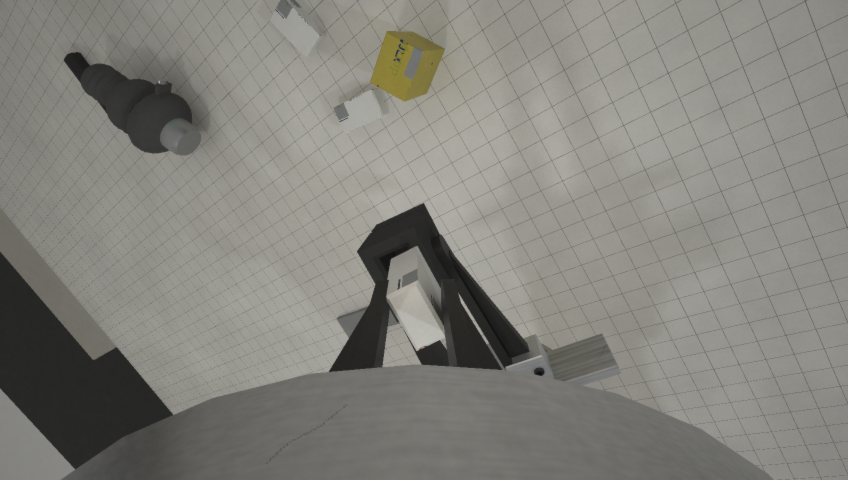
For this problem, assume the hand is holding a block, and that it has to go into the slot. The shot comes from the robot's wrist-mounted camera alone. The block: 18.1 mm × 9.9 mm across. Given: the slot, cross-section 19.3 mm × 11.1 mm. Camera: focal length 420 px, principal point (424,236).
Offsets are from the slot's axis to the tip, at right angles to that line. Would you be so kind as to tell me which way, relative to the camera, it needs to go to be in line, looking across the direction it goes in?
Away from the camera
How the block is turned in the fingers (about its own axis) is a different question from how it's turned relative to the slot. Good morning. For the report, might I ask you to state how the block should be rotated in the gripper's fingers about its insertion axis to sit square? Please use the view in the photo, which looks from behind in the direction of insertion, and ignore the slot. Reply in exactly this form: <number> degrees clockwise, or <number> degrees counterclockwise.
28 degrees clockwise
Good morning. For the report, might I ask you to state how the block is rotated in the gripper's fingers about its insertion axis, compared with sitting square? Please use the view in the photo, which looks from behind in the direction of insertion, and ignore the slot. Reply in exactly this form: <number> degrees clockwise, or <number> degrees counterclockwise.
28 degrees counterclockwise
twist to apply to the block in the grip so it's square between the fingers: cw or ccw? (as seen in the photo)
cw
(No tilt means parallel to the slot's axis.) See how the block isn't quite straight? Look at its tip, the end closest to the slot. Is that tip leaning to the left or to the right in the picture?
Left
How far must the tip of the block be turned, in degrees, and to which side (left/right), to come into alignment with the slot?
6 degrees, right
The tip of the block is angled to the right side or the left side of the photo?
It is angled to the left side.
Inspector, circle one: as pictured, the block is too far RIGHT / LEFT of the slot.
Right
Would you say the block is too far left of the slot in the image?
No
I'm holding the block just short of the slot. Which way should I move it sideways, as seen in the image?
Left.
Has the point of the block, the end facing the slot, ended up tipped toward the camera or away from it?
Away from it
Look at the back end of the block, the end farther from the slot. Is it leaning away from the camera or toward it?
Toward it
